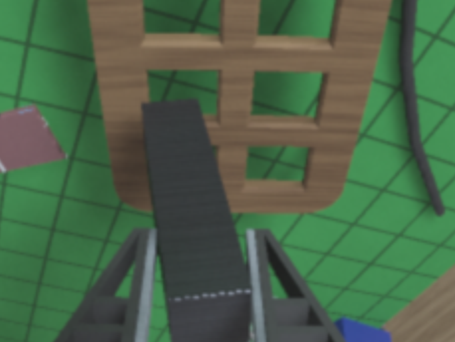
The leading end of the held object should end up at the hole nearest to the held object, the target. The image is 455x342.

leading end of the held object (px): (170, 124)
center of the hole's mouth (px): (182, 99)
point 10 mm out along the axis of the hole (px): (181, 120)
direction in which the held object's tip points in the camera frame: [-0.15, -0.63, 0.76]
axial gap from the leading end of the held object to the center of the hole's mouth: 14.7 mm
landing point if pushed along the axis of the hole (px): (172, 92)
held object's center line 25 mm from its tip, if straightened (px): (166, 187)

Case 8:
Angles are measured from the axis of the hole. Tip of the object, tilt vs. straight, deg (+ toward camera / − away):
-13.5°

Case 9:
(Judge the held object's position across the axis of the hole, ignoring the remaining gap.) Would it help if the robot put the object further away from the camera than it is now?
Yes

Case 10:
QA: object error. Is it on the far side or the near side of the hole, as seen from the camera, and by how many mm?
Near side, 2.4 mm

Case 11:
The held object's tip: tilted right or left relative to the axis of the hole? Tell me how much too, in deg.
7.8 degrees left

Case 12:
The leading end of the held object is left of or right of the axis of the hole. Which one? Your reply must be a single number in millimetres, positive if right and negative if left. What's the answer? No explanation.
-3.3
